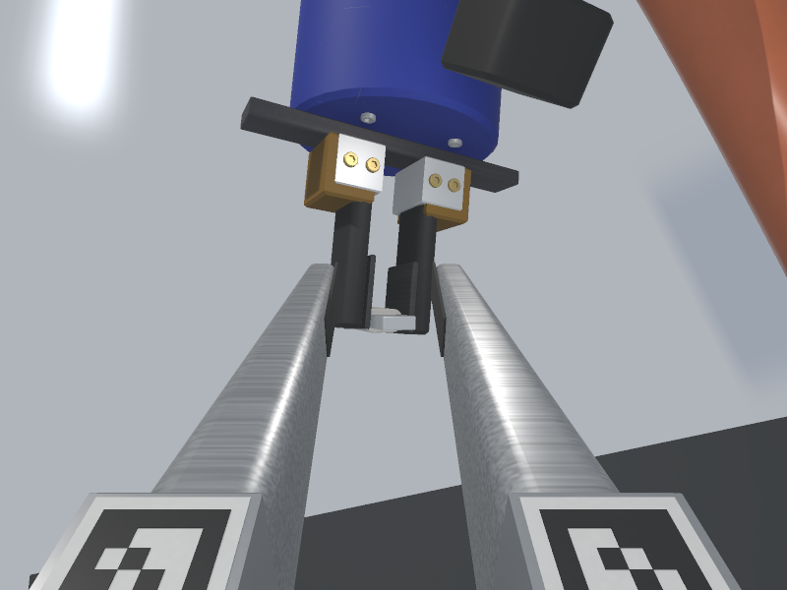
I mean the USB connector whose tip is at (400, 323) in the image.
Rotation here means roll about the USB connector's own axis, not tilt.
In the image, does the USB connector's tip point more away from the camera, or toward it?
Toward
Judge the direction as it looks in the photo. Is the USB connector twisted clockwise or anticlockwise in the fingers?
Anticlockwise
